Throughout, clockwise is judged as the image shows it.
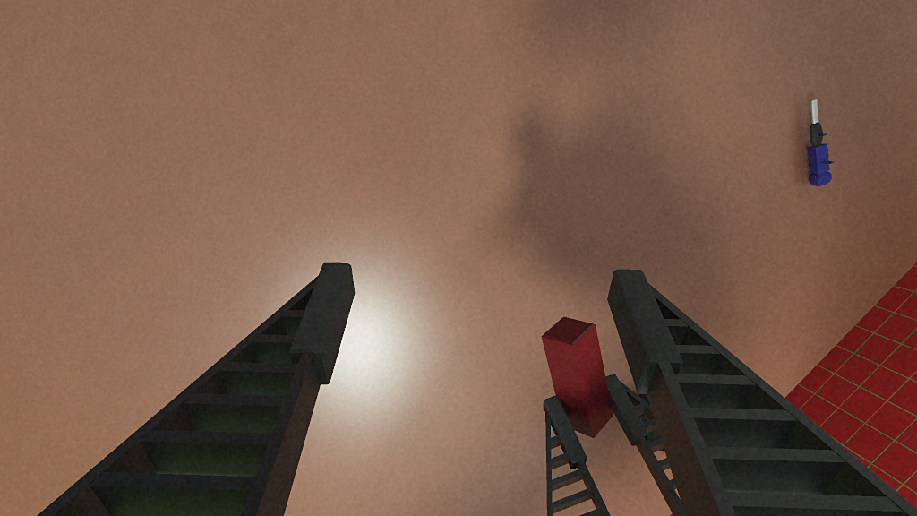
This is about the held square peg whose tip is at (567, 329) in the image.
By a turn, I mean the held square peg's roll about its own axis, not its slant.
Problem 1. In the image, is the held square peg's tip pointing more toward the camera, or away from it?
toward
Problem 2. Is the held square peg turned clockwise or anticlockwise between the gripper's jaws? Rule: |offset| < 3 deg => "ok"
anticlockwise
